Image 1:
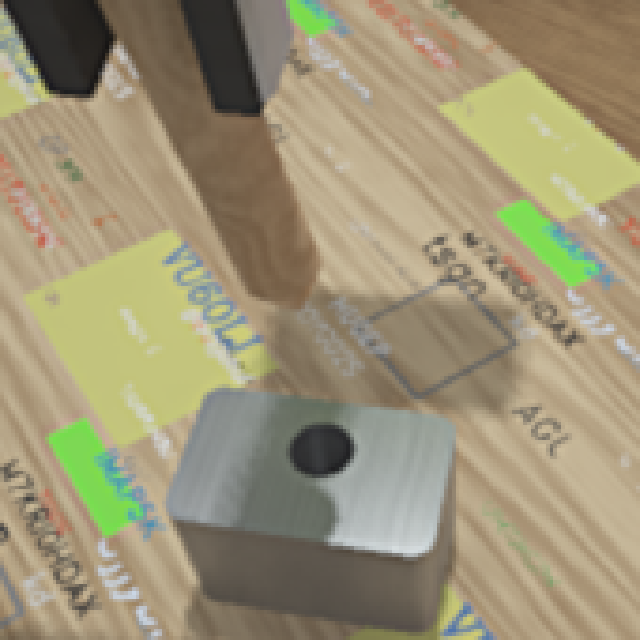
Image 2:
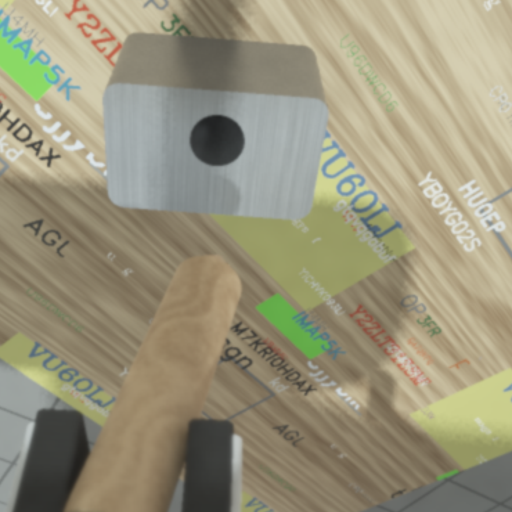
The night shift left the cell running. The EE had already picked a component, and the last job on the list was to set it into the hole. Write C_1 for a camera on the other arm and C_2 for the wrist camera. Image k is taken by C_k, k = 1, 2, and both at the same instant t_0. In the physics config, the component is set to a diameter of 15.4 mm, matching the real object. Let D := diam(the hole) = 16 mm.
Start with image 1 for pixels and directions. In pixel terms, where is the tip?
(298, 305)
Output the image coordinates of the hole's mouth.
(321, 450)
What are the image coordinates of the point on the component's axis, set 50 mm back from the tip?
(191, 72)
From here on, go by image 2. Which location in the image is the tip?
(217, 260)
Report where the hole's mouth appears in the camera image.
(217, 141)
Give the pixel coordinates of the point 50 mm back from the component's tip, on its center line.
(152, 422)
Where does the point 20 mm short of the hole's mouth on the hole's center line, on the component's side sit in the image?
(214, 175)
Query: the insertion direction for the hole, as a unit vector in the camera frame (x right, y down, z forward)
[0.03, -0.67, 0.74]
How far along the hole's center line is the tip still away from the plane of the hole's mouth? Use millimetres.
53 mm
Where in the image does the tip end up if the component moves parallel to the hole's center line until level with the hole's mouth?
(223, 153)
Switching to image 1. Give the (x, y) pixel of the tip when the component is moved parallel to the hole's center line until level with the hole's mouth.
(326, 463)
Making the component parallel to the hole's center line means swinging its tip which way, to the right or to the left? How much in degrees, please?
left, 11 degrees
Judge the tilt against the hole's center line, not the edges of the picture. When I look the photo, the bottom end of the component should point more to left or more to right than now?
left
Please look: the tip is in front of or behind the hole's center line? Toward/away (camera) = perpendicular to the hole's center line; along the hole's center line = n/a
in front
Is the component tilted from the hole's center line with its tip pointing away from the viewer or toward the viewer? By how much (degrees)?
toward, 4 degrees
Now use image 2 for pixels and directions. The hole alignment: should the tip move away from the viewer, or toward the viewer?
toward
